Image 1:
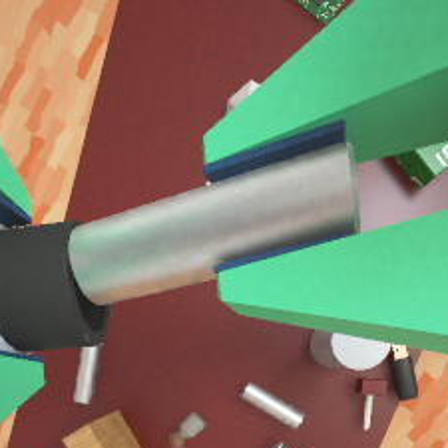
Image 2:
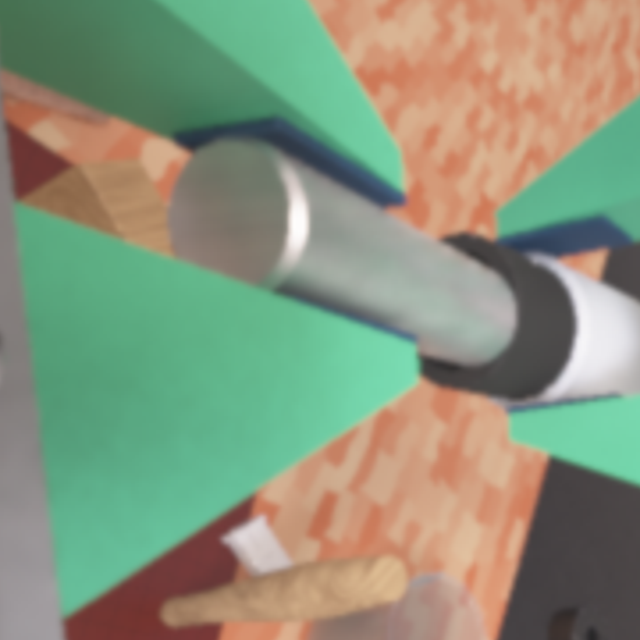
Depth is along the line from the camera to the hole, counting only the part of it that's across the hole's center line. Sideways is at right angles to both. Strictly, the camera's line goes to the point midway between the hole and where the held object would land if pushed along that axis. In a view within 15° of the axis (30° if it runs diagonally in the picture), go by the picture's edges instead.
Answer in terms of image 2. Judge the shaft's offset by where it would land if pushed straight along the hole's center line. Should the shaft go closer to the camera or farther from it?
Farther
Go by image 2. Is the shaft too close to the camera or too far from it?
Too close
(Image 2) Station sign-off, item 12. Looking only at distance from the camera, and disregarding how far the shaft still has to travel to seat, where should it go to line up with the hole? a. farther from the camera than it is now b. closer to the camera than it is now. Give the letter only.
a
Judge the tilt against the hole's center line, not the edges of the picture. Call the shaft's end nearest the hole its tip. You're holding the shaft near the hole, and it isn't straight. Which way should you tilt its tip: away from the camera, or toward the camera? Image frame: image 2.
toward
